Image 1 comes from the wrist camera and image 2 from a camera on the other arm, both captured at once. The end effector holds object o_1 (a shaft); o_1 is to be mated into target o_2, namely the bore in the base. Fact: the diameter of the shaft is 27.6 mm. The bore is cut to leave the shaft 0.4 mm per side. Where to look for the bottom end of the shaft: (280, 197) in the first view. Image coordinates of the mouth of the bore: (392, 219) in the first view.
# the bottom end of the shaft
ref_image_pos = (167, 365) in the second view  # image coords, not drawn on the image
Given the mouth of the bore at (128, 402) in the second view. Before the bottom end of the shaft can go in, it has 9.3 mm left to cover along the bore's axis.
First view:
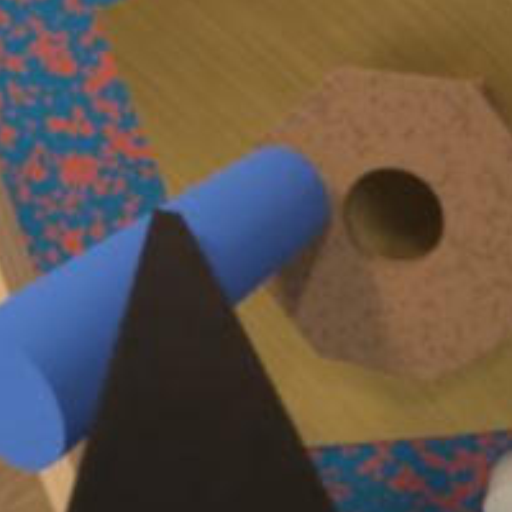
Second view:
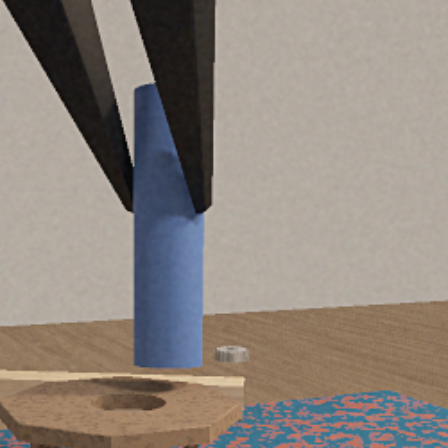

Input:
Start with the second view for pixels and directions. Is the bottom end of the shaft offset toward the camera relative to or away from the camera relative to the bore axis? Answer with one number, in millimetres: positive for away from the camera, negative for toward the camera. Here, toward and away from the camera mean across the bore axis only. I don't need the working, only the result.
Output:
25

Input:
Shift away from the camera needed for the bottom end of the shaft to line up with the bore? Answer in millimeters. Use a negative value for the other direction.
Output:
-25

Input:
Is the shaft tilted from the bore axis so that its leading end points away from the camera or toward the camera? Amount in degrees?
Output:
Toward, 6°

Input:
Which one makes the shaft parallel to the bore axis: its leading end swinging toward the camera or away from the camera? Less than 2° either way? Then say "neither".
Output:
Away
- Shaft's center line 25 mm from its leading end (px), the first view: (236, 229)
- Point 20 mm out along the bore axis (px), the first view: (375, 244)
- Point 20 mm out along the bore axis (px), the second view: (128, 349)
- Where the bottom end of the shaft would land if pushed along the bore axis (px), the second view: (167, 387)
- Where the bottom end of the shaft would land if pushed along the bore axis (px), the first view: (291, 188)
